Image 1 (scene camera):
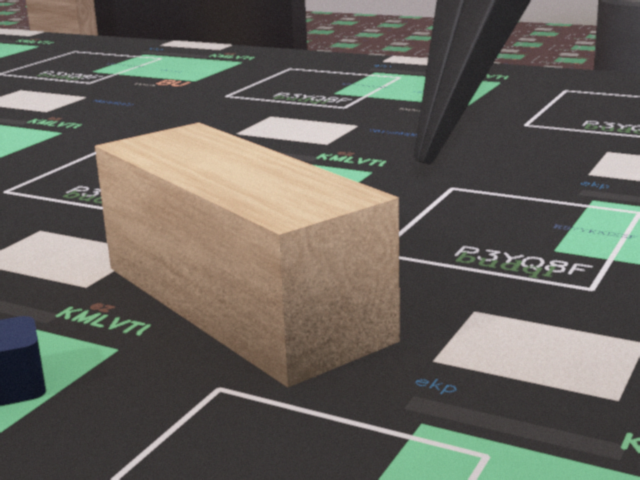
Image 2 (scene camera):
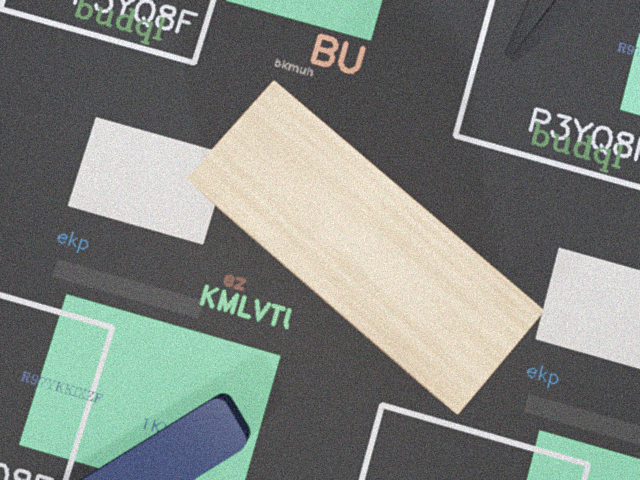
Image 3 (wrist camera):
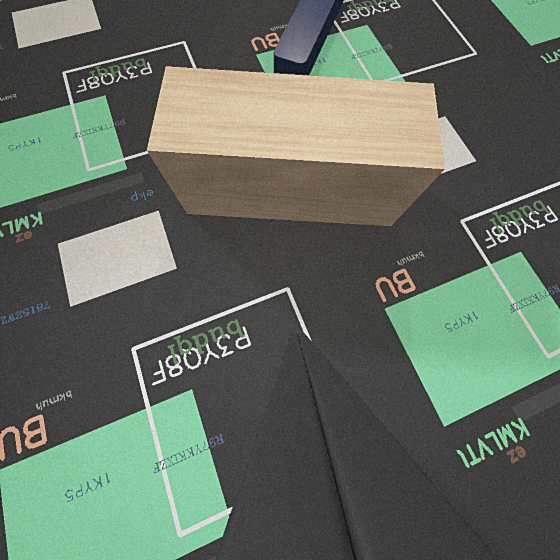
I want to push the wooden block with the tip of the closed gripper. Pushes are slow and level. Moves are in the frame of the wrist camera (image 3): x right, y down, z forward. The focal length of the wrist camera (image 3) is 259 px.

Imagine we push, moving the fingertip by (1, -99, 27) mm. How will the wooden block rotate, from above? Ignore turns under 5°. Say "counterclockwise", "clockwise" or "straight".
straight

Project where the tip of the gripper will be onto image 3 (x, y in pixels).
(295, 142)

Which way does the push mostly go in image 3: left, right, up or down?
up

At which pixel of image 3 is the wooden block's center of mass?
(294, 157)
